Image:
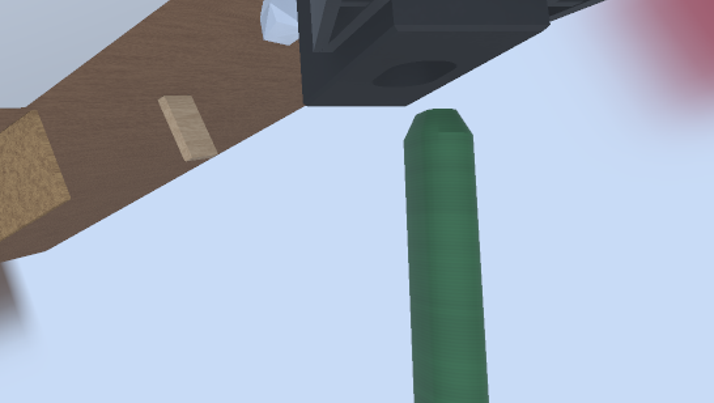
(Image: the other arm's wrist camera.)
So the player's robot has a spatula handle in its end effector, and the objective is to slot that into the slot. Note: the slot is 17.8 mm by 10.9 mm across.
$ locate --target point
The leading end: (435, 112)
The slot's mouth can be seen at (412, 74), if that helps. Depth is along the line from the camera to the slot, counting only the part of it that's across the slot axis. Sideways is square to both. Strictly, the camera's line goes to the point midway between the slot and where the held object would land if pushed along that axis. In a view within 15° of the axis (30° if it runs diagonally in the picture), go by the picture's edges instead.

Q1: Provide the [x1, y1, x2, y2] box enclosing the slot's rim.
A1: [371, 60, 457, 87]

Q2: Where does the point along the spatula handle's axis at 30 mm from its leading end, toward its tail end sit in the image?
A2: (445, 311)

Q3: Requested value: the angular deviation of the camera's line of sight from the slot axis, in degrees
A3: 76°

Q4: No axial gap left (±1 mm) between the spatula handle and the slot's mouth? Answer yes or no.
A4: no

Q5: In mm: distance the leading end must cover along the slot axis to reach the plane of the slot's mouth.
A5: 7.9 mm

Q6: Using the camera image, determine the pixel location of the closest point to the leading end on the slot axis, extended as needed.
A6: (417, 120)

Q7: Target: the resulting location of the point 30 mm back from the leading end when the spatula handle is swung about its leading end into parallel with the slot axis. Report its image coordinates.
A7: (457, 312)

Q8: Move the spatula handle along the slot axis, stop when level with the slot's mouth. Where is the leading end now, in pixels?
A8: (430, 64)

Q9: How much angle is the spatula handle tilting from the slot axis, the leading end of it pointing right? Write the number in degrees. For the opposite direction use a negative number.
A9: 3

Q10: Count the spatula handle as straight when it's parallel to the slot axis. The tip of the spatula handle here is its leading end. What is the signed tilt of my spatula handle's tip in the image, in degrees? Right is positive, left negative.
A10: 3°

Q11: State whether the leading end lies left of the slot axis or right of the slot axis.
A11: right

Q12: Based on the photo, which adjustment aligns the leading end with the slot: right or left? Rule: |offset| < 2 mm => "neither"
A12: left

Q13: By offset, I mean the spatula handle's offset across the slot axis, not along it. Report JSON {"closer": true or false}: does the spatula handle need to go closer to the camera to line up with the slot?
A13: {"closer": false}

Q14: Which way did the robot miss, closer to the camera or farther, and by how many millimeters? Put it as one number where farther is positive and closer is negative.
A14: -5.9 mm

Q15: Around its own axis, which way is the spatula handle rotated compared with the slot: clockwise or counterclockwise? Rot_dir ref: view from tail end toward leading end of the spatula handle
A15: counterclockwise

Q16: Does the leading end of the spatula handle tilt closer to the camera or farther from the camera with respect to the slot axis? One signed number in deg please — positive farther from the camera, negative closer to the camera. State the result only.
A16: -1

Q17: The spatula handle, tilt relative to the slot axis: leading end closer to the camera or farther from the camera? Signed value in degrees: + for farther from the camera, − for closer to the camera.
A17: -1

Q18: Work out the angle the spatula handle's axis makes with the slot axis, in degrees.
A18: 3°
